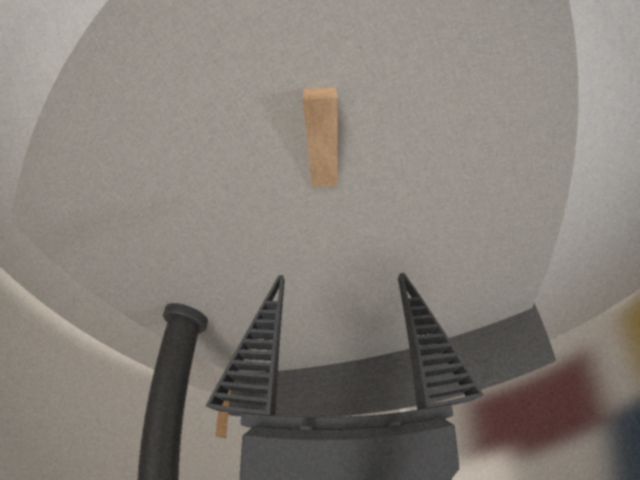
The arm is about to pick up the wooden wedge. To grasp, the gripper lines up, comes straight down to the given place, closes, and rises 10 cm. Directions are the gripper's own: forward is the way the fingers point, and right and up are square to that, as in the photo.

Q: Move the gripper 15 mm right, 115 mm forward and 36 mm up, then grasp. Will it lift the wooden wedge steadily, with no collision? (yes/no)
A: no

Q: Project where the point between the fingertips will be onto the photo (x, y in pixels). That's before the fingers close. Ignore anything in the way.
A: (353, 130)
